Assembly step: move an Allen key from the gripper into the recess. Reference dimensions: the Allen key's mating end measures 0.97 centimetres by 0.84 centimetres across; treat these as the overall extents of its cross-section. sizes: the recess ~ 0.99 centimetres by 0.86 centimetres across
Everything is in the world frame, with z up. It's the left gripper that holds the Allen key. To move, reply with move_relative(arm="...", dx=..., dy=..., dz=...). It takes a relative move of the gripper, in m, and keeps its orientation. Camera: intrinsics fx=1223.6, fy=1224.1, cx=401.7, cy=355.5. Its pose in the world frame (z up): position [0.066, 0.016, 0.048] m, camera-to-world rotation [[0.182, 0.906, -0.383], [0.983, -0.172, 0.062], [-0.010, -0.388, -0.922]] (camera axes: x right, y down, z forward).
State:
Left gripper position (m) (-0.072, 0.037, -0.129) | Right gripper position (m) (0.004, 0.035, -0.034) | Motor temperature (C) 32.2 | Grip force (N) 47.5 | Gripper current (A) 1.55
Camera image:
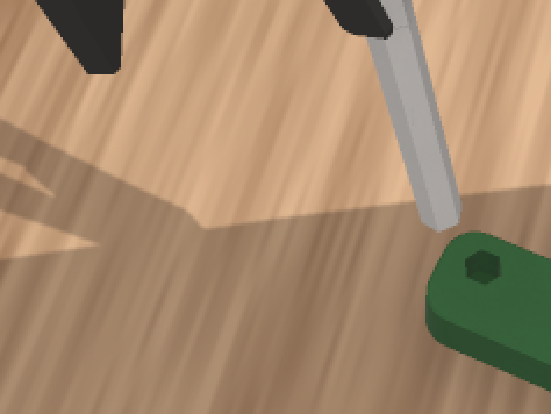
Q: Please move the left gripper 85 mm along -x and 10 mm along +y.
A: move_relative(arm="left", dx=-0.085, dy=0.010, dz=0.000)
